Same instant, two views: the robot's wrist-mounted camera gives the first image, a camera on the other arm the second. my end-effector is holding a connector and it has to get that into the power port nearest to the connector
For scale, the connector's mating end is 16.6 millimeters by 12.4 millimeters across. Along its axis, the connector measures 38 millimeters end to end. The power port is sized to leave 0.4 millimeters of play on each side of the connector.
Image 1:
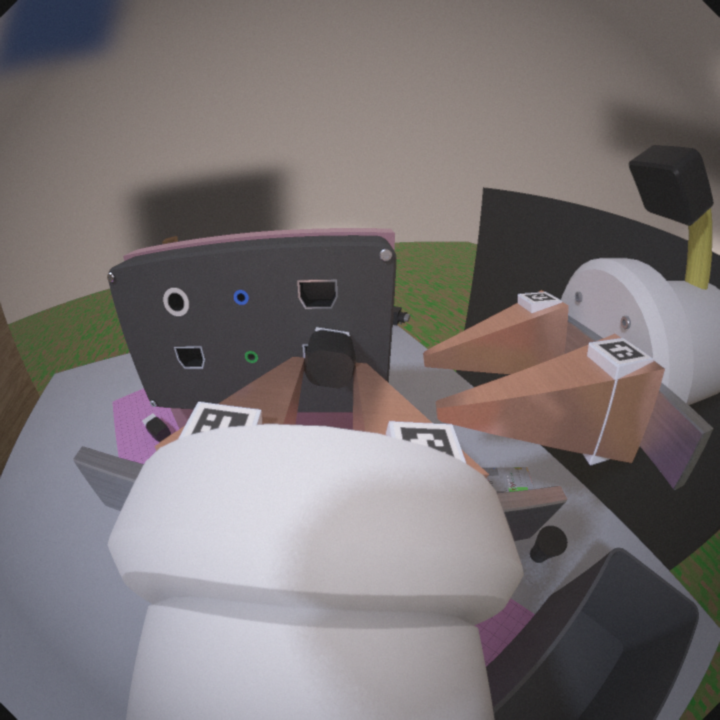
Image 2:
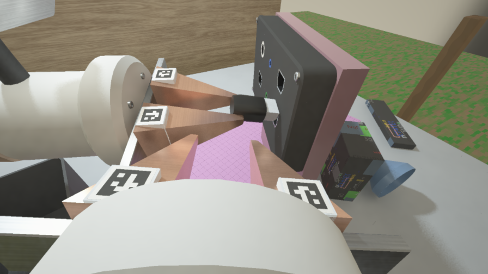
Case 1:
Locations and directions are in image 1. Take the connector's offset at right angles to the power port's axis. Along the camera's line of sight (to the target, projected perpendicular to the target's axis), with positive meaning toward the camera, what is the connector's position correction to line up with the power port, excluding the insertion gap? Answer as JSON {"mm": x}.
{"mm": -11.0}

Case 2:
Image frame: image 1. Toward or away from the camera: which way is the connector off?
Toward the camera

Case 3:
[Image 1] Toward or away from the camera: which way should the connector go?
Away from the camera

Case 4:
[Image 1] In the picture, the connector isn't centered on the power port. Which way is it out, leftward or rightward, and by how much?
Rightward, 3.9 mm

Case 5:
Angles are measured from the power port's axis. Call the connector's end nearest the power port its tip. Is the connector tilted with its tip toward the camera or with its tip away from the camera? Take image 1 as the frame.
It's tilted 12° with its tip away from the camera.

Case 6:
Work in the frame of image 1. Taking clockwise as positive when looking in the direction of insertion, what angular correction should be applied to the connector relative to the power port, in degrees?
-11°
